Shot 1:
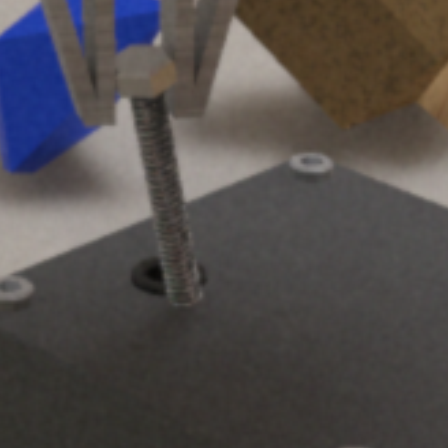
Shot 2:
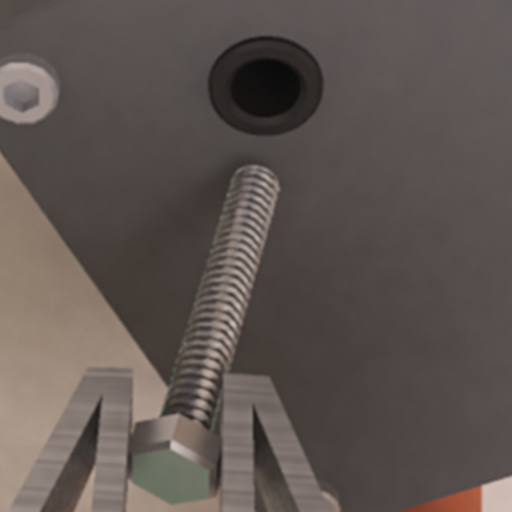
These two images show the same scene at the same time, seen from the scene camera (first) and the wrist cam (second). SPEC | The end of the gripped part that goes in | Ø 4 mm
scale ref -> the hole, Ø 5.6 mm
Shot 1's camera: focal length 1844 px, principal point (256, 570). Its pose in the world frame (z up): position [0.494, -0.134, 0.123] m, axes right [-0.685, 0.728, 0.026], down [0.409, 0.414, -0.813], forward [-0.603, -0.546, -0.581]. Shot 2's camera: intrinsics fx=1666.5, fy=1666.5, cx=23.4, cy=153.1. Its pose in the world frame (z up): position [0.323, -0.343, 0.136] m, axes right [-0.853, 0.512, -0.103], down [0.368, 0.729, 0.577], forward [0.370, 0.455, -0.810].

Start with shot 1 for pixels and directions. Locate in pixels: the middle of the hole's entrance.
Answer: (168, 270)
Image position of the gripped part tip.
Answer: (185, 298)
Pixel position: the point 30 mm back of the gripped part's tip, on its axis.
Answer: (141, 66)
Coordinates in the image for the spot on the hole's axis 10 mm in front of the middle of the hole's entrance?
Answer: (168, 192)
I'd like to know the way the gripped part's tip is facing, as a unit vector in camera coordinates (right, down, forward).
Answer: [0.13, 0.70, 0.70]
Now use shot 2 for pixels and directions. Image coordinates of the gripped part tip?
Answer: (256, 181)
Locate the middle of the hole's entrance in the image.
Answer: (265, 92)
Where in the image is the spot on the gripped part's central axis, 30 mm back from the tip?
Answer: (173, 465)
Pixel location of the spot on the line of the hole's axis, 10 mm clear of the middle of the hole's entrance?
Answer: (267, 165)
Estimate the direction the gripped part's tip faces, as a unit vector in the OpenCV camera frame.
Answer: [0.29, -0.65, 0.70]
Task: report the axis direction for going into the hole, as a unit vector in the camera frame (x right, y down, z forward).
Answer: [0.10, -0.58, 0.81]
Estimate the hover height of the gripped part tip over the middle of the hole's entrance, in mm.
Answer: 0.5 mm
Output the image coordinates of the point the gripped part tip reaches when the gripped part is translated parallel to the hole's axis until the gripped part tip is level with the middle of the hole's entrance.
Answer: (256, 177)
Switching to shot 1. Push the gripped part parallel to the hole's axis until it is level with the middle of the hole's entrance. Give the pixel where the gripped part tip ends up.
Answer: (185, 302)
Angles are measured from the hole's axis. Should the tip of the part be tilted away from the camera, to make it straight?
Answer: No
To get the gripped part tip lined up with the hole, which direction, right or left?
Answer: left
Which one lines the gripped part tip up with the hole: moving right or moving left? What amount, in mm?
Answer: left, 2.0 mm
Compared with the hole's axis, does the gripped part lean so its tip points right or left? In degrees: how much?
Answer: right, 9°
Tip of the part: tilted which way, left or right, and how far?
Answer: 9° to the right
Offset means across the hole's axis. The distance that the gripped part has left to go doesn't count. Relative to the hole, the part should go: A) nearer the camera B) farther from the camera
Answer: B
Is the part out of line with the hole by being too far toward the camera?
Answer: Yes
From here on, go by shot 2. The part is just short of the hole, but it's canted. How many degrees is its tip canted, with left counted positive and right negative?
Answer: -12°
